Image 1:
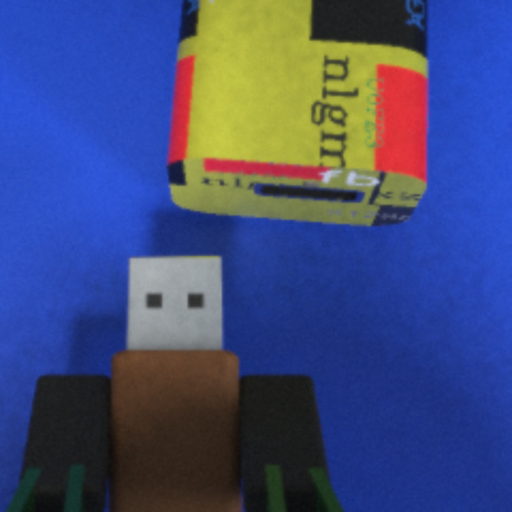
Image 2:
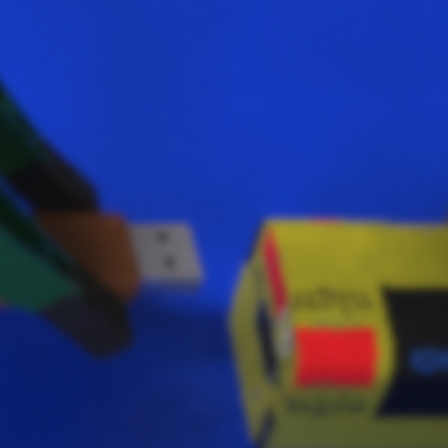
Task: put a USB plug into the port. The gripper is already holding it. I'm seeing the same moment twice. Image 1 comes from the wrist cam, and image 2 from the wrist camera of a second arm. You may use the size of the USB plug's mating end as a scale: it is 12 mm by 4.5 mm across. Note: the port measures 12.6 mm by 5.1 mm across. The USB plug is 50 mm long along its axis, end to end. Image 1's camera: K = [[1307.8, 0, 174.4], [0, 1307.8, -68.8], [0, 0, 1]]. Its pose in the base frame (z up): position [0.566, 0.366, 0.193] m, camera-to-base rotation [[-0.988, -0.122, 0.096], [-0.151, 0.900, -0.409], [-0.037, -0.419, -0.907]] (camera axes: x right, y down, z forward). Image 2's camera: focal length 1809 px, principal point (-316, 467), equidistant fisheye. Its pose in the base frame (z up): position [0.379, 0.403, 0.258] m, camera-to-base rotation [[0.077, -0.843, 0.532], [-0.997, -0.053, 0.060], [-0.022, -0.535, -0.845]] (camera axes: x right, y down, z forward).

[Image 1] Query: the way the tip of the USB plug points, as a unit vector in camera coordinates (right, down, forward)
[0.00, -0.87, 0.49]

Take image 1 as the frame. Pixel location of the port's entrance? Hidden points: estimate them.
(308, 192)

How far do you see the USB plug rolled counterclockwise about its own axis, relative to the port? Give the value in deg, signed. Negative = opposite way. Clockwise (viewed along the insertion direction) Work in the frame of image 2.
-2

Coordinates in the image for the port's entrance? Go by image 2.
(266, 341)

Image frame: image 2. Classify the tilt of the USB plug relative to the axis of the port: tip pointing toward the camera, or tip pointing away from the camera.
Away

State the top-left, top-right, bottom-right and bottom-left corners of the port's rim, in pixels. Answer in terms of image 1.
(262, 184), (357, 192), (354, 200), (261, 193)

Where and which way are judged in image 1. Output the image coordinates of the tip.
(174, 260)

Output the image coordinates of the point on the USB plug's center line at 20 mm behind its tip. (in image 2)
(84, 258)

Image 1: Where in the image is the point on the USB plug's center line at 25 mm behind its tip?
(174, 466)

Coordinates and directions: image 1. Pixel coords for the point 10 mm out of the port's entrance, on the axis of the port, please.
(305, 268)

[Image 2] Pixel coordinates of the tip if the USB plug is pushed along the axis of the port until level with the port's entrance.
(251, 259)

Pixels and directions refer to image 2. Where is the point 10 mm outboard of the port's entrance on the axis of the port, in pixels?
(210, 340)

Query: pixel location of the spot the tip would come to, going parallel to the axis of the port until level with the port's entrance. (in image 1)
(181, 181)

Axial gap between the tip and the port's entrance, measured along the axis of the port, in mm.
10.5 mm

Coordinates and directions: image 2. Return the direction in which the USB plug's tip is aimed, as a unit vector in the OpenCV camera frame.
[1.00, -0.04, 0.09]

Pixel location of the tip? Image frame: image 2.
(193, 257)

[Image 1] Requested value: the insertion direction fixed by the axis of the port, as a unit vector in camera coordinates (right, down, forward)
[0.09, -0.91, 0.41]

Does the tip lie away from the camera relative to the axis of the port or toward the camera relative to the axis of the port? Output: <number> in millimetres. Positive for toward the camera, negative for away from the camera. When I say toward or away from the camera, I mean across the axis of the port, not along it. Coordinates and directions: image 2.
-9.6

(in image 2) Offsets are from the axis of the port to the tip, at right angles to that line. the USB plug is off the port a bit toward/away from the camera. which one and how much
away, 9.6 mm

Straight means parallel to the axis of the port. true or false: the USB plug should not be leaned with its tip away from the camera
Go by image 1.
true
